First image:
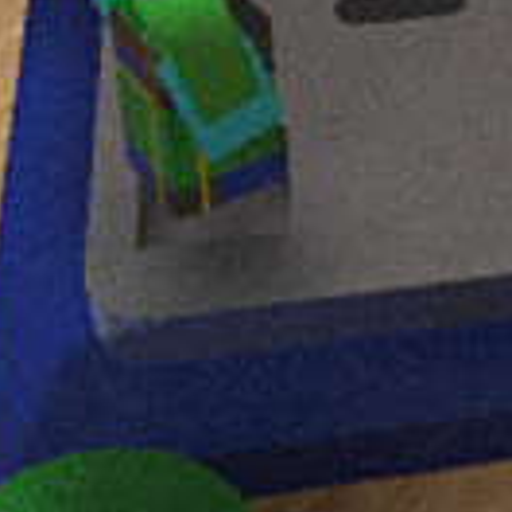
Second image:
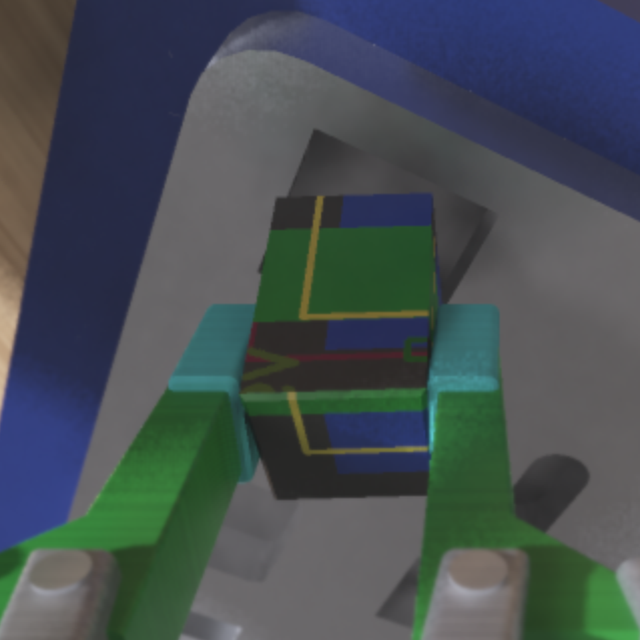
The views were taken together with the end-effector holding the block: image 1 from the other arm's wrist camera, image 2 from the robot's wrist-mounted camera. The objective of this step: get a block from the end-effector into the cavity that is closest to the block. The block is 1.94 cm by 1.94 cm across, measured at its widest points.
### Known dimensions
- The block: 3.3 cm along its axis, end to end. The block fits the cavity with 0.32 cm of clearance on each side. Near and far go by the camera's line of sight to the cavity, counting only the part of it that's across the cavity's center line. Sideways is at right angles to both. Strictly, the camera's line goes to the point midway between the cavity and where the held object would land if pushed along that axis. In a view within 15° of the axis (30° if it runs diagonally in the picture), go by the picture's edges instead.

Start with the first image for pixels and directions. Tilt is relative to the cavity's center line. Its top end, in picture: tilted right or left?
right
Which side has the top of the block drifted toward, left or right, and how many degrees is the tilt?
Right, 4°
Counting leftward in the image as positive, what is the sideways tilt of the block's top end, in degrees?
-4°
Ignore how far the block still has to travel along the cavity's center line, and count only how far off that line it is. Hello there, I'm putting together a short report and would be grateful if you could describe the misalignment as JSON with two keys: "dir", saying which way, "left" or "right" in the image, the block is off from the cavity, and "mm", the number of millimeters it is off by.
{"dir": "left", "mm": 1.3}
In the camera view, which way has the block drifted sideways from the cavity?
To the left
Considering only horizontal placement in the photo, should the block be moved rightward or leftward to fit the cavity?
It should be moved rightward.
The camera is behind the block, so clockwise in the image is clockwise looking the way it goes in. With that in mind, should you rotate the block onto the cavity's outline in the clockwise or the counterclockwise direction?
Rotate it in the clockwise direction.
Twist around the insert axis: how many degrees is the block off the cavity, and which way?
26°, counterclockwise
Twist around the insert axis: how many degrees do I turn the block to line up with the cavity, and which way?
26°, clockwise
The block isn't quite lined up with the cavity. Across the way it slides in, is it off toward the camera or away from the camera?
toward
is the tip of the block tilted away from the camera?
no
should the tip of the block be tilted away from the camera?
yes
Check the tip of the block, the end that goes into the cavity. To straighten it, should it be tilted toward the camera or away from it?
Away from it
